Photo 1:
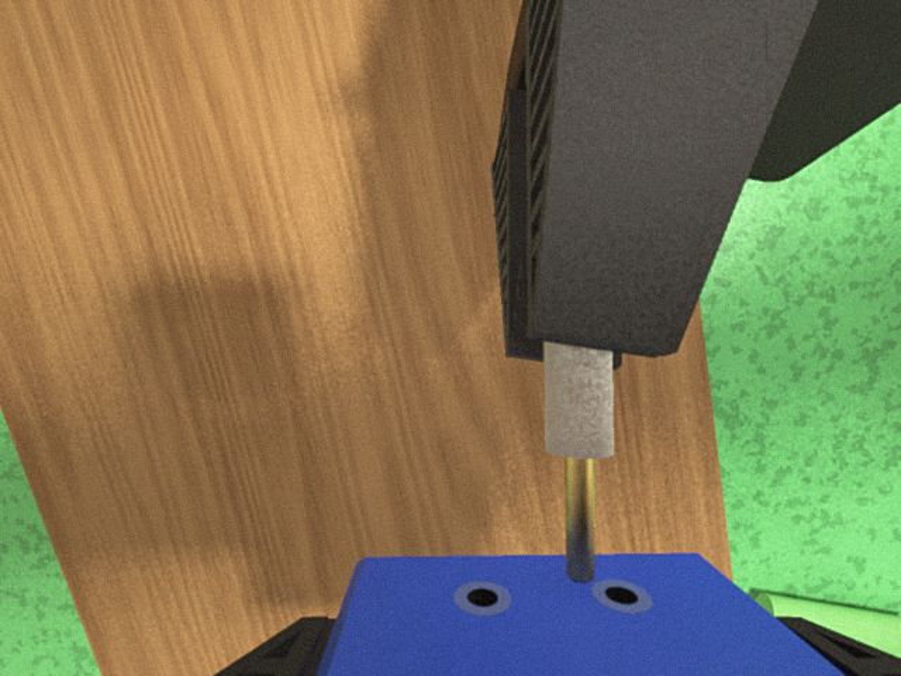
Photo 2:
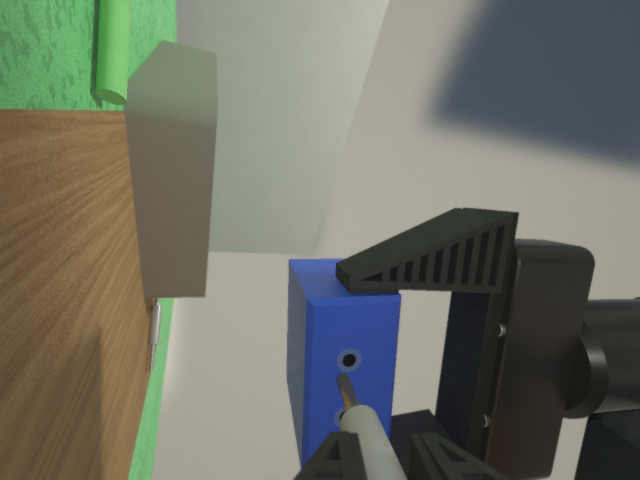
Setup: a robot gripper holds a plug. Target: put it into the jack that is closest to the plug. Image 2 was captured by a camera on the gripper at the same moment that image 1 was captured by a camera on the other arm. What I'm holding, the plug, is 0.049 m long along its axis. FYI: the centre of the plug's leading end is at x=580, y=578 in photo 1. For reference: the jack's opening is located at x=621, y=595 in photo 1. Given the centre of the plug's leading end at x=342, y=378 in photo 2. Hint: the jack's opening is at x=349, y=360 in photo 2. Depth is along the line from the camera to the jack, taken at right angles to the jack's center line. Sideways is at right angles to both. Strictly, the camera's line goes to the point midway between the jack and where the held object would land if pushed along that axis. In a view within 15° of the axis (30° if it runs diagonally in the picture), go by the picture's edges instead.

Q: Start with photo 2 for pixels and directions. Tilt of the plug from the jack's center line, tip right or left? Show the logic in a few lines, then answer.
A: Tip at x=342, y=378
30 mm back along its center line: x=375, y=466
If it were straight, that would be at x=381, y=465
The difference has a component of 5.7 px left
At about 4.96 px/mm, that's 5.7 / 4.96 = 1.1 mm
Its back end leans asin(1.1 / 30) = 2° that way, so its tip points right
Answer: Right

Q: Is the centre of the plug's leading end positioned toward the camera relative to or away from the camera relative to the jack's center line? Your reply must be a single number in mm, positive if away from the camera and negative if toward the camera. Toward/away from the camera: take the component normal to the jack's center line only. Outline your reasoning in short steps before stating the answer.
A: Photo 2: tip at x=342, y=378, jack at x=349, y=360
Photo 1: tip at x=580, y=578, jack at x=621, y=595
Let g be the gap along the axis, d the offset away from photo 2's camera, and s the offset to the right in photo 2
s ≈ -4.3 mm
In photo 2 it looks 3.3 mm out along the axis: 0.57 g + 0.82 d + 0.03 s = 3.3
In photo 1 it looks 1.1 mm out along the axis: 0.88 g - 0.37 d - 0.31 s = 1.1
Solving: g = 1.2 mm, d = 3.4 mm
Answer: 3.4
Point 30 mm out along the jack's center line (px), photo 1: x=621, y=377
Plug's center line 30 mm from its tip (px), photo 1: x=577, y=367
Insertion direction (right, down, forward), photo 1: [0.00, 1.00, 0.01]
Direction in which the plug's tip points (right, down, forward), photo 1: [0.00, 1.00, -0.04]
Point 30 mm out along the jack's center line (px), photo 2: x=391, y=438
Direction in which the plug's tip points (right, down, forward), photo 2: [-0.15, -0.17, 0.97]
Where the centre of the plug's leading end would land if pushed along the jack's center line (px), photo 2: x=341, y=375
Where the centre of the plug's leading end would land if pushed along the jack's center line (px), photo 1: x=580, y=586

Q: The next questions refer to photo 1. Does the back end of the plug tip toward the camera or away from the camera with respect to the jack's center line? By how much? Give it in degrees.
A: Away, 2°

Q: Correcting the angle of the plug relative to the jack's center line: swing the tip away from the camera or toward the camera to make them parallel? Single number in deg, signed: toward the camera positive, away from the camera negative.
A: -2

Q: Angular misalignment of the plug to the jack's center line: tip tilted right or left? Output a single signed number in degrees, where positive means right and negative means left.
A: 1
